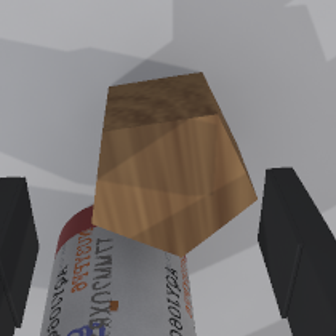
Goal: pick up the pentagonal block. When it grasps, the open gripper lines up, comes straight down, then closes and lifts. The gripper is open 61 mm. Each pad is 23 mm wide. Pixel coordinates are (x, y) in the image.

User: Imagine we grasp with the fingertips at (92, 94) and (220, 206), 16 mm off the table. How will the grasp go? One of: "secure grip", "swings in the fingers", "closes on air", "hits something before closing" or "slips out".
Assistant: secure grip
